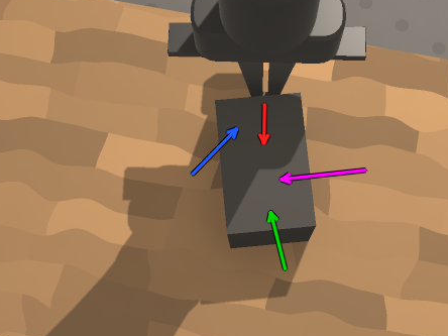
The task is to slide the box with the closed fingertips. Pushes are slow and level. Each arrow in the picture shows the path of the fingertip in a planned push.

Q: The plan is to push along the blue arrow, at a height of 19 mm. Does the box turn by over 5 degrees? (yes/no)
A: yes
